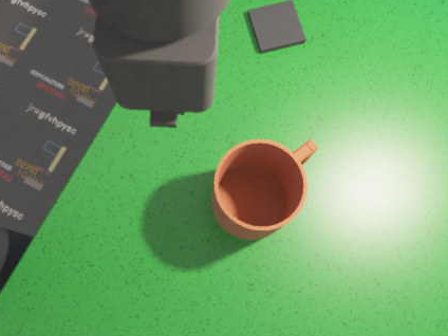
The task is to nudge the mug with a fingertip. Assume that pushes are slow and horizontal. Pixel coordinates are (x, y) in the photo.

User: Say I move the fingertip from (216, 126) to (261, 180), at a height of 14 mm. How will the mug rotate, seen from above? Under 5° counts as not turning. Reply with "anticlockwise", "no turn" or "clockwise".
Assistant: clockwise
